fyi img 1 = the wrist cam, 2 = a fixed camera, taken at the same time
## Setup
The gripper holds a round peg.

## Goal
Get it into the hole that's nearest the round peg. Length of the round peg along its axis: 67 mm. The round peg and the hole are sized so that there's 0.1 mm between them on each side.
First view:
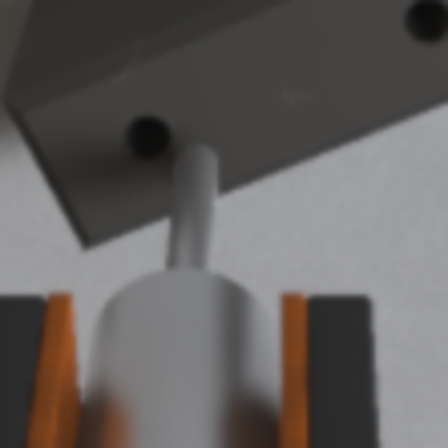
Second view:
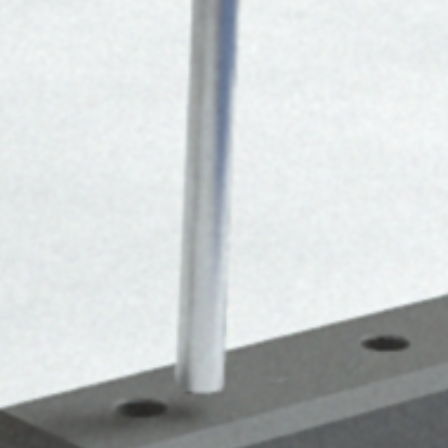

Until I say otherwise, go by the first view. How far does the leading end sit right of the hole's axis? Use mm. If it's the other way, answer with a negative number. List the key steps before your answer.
Leading end at [196, 162], hole at [147, 138]
Gap along the axis ≈ 2.0 mm
Pushed straight in, it lands at [197, 154]
Its miss has a component of 51.5 px right
Scale that way ≈ 10.66 px/mm
Offset = 51.5 / 10.66 = 4.8 mm
Answer: 4.8
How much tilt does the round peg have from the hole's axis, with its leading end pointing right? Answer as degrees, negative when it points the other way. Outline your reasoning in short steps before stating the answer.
Leading end at [196, 162]
50 mm back along its center line: [179, 437]
If it were straight, that would be at [169, 440]
The difference has a component of 9.3 px right
At about 13.8 px/mm, that's 9.3 / 13.8 = 0.7 mm
Its tail end leans asin(0.7 / 50) = 1° that way, so its leading end points left
Answer: -1
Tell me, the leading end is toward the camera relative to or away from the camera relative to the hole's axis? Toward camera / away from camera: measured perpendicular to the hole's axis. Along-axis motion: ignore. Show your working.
The first view: leading end at [196, 162], hole at [147, 138]
The second view: leading end at [198, 387], hole at [139, 407]
Let g be the gap along the axis, d the offset away from the first view's camera, and s the offset to the right in the first view
s ≈ 4.8 mm
In the first view it looks 1.5 mm out along the axis: 0.39 g + 0.92 d - 0.03 s = 1.5
In the second view it looks 1.8 mm out along the axis: 0.94 g - 0.34 d + 0.05 s = 1.8
Solving: g = 2.0 mm, d = 0.9 mm
Answer: Away
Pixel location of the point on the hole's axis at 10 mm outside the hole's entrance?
[140, 181]
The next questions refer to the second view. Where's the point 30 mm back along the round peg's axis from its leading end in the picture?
[214, 39]
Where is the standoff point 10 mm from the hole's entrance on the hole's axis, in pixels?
[142, 294]
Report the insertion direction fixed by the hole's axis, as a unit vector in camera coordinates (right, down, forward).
[-0.05, 0.97, 0.26]
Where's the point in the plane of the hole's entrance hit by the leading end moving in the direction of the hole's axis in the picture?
[198, 410]
